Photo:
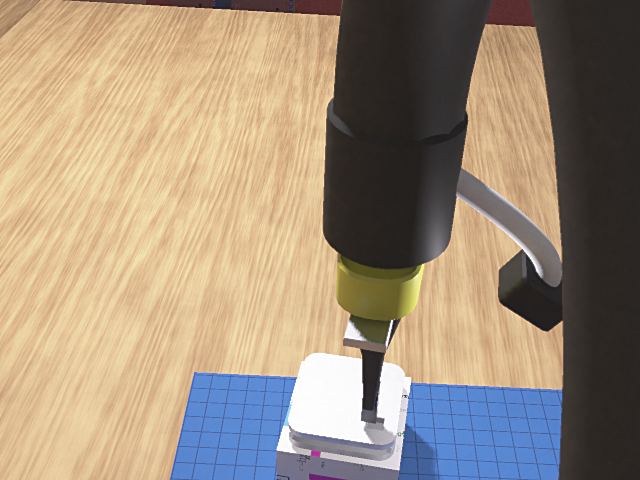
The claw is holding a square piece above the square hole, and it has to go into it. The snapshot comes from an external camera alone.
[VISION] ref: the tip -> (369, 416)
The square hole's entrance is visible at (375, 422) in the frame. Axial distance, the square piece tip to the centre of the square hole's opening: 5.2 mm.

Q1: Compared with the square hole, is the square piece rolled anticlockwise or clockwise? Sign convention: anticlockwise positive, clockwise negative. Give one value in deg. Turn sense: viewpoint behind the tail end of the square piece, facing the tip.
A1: -2

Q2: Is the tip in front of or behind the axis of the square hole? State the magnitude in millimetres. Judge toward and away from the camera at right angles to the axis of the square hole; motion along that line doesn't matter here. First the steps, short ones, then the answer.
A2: Tip at (369, 416), square hole at (375, 422)
Gap along the axis ≈ 5.2 mm
Pushed straight in, it lands at (368, 421)
Its miss has a component of 0.2 px away from the viewer
Scale that way ≈ 1.13 px/mm
Offset = 0.2 / 1.13 = 0.2 mm
Answer: 0.2 mm behind

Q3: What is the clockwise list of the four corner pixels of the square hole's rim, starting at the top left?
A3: (369, 415), (384, 418), (382, 430), (367, 427)

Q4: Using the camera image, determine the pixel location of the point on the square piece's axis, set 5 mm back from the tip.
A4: (369, 411)

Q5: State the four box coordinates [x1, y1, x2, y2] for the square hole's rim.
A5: [367, 415, 384, 430]

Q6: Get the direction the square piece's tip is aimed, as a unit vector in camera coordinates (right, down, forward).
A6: [-0.02, 0.78, 0.62]

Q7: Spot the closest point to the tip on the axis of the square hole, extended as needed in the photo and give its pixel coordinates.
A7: (376, 417)
